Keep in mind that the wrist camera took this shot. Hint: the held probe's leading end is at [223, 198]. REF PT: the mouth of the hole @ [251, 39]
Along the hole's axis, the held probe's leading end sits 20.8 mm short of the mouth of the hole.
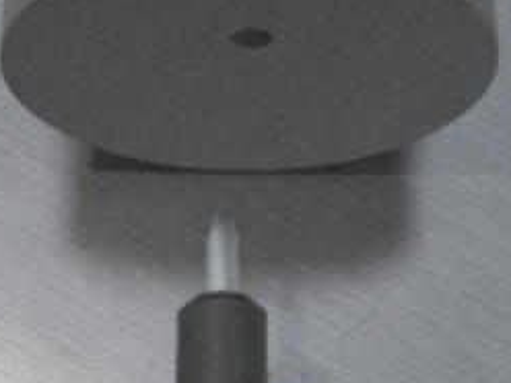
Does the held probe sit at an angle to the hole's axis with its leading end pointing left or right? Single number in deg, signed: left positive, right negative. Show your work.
Leading end at [223, 198]
20 mm back along its center line: [222, 322]
If it were straight, that would be at [221, 326]
The difference has a component of 0.4 px right
At about 6.8 px/mm, that's 0.4 / 6.8 = 0.1 mm
Its tail end leans asin(0.1 / 20) = 0° that way
=> 0
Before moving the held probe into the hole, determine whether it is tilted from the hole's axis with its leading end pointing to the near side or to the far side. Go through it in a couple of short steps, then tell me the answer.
If it were straight, the held probe would be seen about 69° from end-on
It's seen about 65° from end-on
Its tail end leans 69 - 65 = 4° to the near side, so its leading end points to the far side
=> Far side
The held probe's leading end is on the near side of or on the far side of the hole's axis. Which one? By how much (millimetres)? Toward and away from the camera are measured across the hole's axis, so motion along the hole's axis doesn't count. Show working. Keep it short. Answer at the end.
Leading end at [223, 198], hole at [251, 39]
Gap along the axis ≈ 20.8 mm
Pushed straight in, it lands at [224, 74]
Its miss has a component of 35.6 px to the far side
Scale that way ≈ 3.03 px/mm
Offset = 35.6 / 3.03 = 11.7 mm
=> 11.7 mm to the far side
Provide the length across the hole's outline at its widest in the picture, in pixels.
42
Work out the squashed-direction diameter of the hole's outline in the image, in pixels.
20
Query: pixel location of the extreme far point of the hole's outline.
[251, 48]
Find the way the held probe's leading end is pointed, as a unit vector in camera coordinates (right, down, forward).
[0.01, -0.93, 0.36]
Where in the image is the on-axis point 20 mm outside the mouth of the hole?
[251, 164]
